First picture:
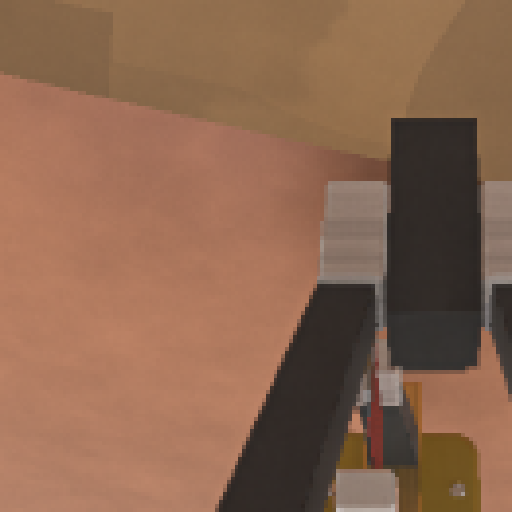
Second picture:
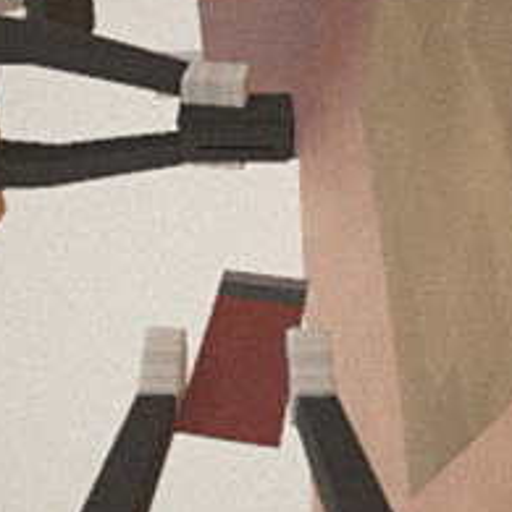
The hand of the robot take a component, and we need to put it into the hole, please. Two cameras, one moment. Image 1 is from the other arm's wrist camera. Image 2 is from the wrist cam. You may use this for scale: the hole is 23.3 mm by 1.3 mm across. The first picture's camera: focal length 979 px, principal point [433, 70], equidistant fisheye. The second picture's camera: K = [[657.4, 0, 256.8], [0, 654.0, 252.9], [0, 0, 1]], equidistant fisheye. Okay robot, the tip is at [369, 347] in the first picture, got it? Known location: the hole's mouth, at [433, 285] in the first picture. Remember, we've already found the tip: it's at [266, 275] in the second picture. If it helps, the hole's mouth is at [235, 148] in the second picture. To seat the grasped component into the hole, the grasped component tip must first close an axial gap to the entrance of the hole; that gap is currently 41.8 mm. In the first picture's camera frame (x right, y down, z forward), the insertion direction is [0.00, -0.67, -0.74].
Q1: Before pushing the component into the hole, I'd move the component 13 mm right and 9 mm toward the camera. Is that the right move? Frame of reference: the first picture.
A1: Not yet. Swing the component's back end 11 deg away from the camera, pivoting on its tip. Then make that move, and push it straight in.
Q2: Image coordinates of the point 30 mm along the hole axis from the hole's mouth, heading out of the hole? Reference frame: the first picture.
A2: [433, 359]
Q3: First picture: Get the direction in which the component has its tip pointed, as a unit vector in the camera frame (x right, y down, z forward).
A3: [0.00, -0.80, -0.60]
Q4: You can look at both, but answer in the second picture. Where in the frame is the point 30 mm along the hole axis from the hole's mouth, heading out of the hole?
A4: [235, 206]
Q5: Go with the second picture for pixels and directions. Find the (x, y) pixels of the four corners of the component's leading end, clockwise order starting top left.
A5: [224, 269], [309, 279], [309, 281], [224, 271]
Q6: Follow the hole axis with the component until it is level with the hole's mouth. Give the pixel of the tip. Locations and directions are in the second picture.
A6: [262, 185]
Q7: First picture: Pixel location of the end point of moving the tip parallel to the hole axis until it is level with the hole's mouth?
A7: [357, 244]
